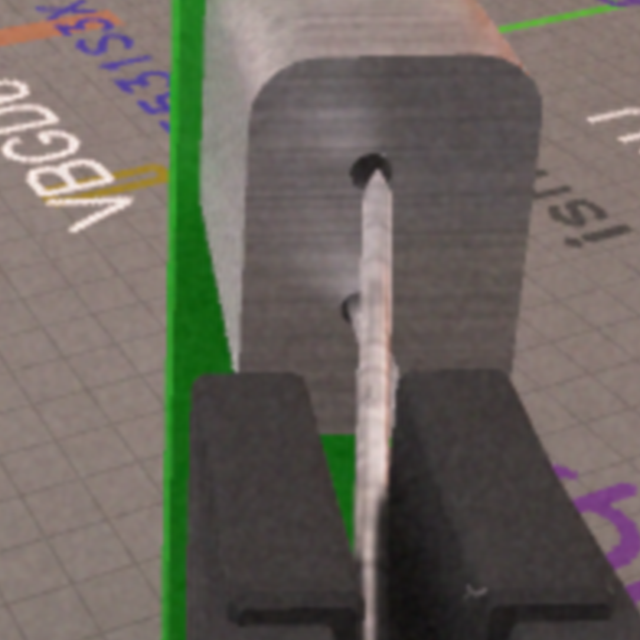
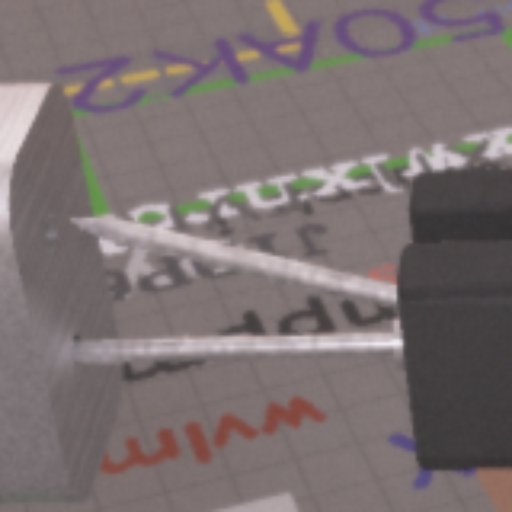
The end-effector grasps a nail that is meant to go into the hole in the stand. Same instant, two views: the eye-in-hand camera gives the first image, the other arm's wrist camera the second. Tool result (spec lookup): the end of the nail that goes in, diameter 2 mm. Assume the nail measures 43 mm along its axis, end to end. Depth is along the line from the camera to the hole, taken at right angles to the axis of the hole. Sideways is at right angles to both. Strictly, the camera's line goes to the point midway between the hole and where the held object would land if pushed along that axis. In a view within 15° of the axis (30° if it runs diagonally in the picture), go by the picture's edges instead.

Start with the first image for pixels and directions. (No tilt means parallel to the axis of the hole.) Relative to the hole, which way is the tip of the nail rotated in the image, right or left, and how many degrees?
Right, 15 degrees
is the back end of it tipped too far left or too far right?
left
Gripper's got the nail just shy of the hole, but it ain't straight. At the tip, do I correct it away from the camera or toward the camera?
Away
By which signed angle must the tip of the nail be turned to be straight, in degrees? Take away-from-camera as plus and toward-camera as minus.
+4°
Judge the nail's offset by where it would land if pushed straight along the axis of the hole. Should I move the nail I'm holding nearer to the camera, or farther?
I should move it farther.
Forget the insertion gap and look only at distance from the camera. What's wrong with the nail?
Too close to the camera.
